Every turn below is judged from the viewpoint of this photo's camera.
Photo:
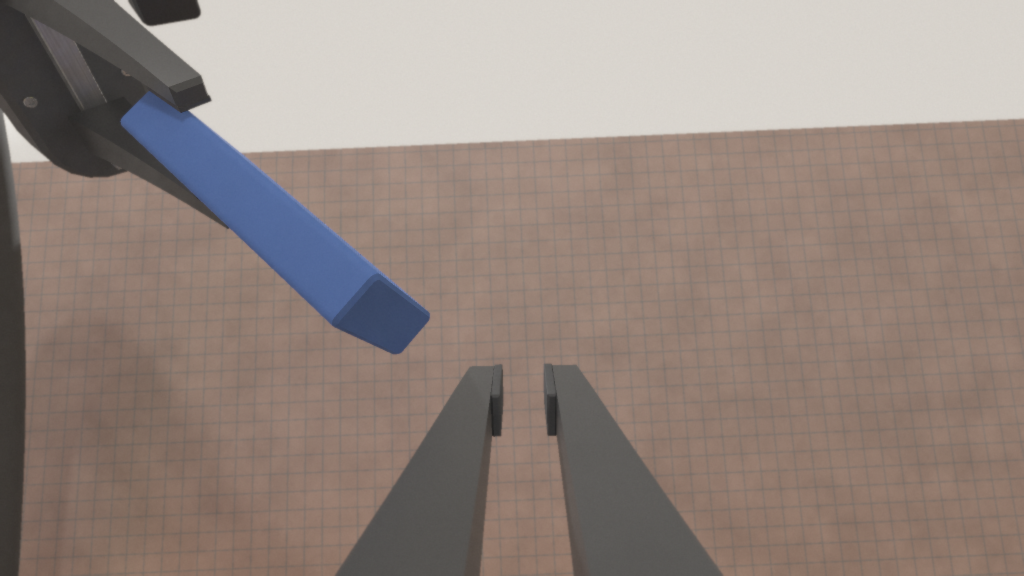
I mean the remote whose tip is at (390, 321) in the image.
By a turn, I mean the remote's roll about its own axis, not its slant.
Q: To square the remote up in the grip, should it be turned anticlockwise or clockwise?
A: clockwise
